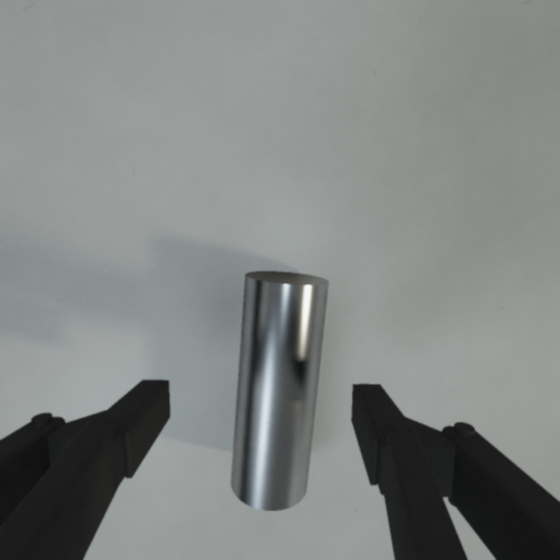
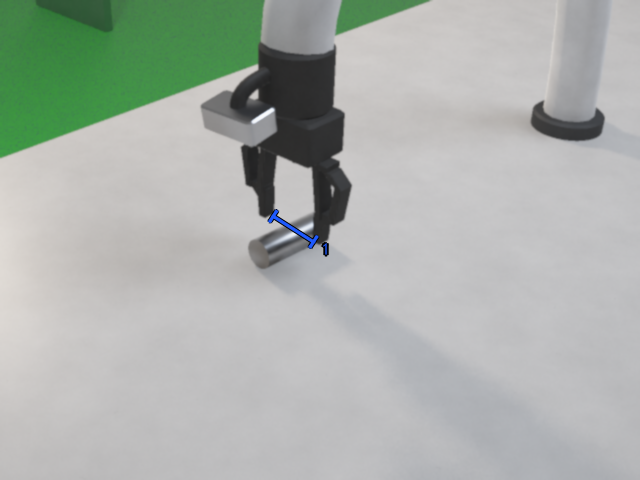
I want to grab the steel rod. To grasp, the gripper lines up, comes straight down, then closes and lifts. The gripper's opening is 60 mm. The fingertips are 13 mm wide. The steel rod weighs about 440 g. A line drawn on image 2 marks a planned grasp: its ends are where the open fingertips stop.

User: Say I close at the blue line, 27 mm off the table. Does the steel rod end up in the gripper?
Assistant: No.

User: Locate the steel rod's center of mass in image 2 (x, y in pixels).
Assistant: (289, 239)
